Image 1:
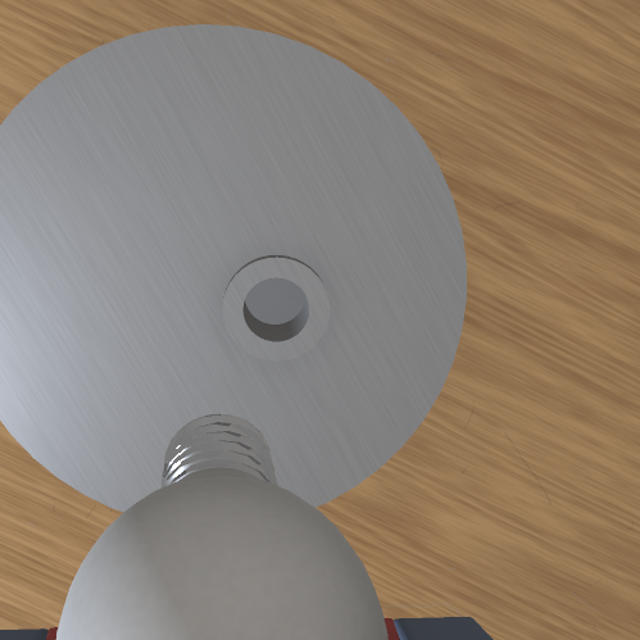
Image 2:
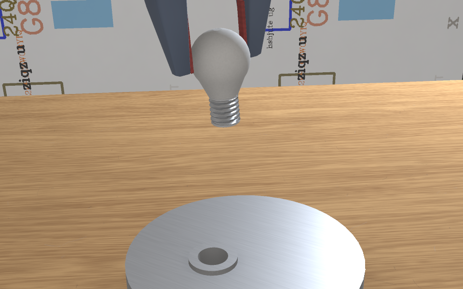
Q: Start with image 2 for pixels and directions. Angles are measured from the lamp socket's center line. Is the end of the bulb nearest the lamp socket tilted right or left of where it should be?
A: right

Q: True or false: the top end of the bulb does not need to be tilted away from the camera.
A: False

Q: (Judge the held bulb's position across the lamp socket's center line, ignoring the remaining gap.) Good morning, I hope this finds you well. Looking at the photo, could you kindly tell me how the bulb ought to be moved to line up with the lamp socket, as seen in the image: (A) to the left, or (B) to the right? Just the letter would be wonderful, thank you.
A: A

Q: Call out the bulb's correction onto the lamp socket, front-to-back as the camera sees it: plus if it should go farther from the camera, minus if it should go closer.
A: -5 mm

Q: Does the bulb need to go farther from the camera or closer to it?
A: Closer to the camera, by 5 mm.
